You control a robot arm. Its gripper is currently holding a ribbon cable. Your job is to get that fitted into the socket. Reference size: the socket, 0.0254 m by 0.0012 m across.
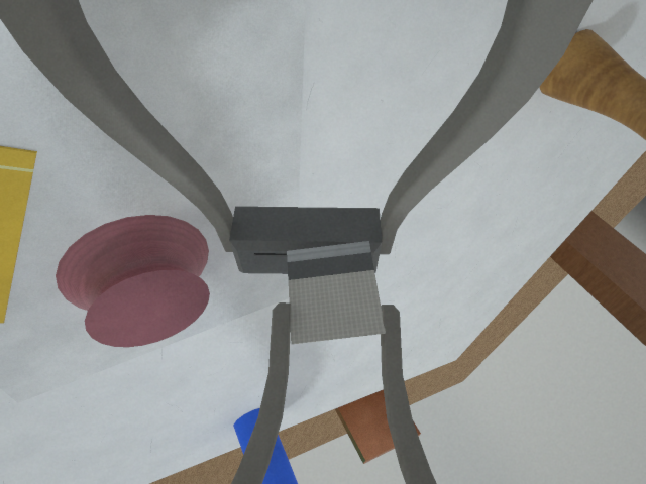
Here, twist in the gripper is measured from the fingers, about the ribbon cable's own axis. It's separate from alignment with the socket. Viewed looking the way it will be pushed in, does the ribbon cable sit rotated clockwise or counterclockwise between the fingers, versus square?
counterclockwise
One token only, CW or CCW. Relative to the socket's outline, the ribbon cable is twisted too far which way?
CCW
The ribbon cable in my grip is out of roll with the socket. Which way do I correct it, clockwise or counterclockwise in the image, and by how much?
Clockwise, by 5°.
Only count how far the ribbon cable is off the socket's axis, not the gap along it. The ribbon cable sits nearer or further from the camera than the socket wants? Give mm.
Nearer, 8.4 mm.
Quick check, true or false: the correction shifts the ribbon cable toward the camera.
False
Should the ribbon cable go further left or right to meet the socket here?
left
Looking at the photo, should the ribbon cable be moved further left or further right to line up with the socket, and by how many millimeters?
Further left, 10.1 mm
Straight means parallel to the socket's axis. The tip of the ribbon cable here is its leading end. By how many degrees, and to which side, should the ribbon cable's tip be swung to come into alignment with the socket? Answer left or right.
6 degrees, right
